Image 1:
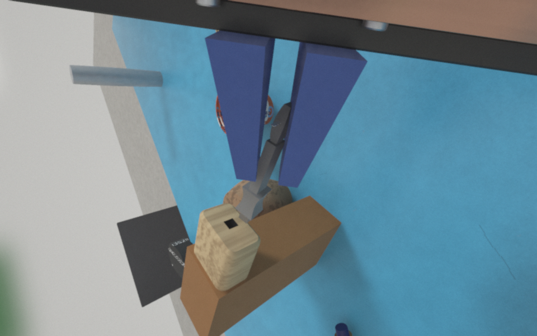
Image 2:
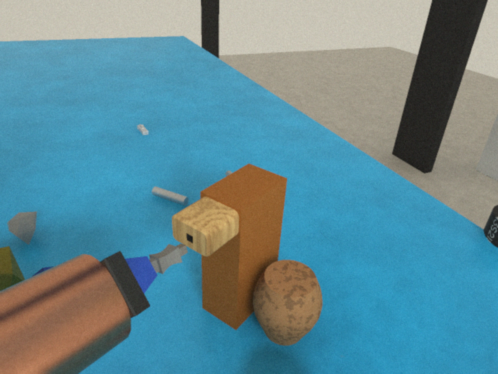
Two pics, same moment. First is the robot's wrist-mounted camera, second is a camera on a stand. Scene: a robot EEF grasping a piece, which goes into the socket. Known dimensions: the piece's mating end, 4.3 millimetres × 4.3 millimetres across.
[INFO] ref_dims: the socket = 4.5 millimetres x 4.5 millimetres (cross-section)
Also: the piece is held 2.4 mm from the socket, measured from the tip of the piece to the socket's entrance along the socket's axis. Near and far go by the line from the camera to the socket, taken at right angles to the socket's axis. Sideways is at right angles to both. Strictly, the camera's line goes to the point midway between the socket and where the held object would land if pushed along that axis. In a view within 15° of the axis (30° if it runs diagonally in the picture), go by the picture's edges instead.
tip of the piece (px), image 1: (245, 217)
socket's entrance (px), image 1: (231, 223)
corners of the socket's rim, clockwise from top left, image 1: (223, 221), (232, 218), (238, 225), (229, 229)
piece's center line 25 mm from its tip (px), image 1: (263, 173)
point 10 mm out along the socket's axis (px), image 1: (235, 206)
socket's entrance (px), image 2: (189, 238)
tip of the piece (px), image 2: (184, 247)
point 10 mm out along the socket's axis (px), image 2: (175, 248)
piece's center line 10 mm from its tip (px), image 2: (168, 256)
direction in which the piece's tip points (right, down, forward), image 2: [0.66, -0.34, 0.67]
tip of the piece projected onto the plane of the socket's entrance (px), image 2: (187, 245)
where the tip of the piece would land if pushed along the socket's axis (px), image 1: (244, 221)

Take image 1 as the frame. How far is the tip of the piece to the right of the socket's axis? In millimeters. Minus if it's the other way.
+5.2

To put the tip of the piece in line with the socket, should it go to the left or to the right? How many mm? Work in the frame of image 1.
5.2 mm left

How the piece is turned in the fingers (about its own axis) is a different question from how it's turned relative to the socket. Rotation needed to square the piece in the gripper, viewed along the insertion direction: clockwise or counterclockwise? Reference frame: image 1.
Counterclockwise

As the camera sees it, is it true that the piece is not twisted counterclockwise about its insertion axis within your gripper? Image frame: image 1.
Yes

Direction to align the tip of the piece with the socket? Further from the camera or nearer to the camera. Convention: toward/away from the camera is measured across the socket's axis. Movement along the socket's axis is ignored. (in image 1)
nearer

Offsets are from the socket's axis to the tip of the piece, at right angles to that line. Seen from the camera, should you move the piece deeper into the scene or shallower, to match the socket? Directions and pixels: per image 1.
Shallower

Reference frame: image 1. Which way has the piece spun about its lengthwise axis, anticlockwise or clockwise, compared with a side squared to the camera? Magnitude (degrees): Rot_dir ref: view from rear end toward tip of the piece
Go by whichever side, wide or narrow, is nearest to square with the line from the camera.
Can't tell exactly from this view: probably between 27 degrees clockwise and 4 degrees anticlockwise. A closer look or another angle would help.

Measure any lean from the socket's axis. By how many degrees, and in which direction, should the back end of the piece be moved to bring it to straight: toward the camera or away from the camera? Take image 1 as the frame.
4°, away from the camera

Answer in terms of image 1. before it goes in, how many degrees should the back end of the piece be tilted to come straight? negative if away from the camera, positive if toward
-4°

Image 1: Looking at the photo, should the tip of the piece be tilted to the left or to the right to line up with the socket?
To the right.

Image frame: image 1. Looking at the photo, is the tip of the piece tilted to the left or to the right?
To the left.

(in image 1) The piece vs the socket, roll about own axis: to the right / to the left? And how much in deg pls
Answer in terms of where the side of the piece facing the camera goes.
Unclear from this view: somewhere between 0 degrees and 28 degrees right. I'd look again from closer, or from another side.
